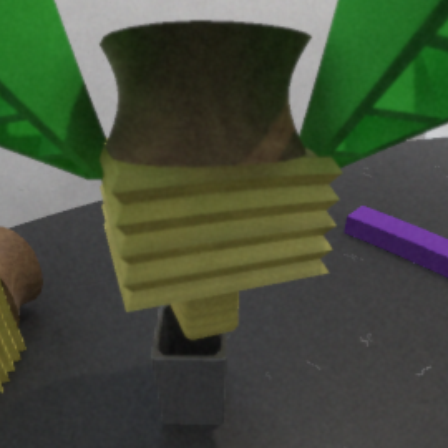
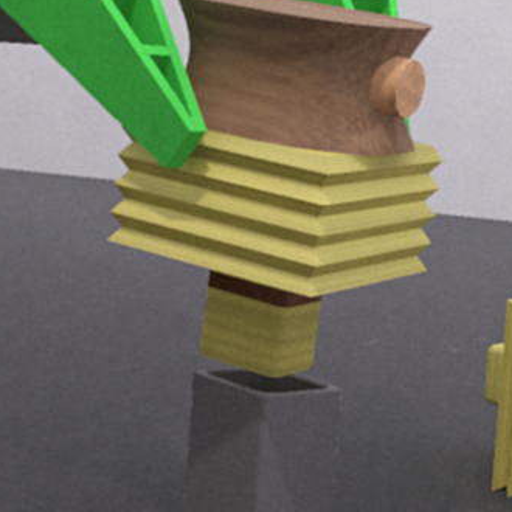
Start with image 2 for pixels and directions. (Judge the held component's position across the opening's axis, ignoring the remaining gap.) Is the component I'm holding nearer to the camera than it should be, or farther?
It's nearer than it should be.
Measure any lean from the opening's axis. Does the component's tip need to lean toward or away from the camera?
It needs to lean toward the camera.
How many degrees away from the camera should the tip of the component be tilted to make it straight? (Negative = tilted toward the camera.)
-4.5°
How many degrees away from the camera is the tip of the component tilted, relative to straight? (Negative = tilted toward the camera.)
4.5°
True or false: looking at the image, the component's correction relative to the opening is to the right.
True
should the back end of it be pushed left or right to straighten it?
left
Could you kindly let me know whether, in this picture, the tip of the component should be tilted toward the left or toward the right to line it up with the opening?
The tip should be tilted toward the right.
